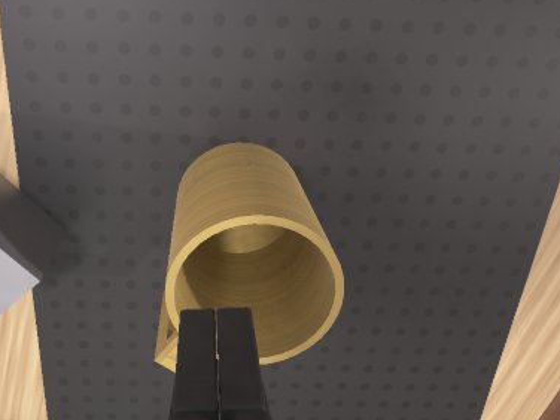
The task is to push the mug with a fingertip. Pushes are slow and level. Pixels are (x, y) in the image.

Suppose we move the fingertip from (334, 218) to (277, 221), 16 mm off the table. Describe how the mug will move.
It slides along with almost no turn.
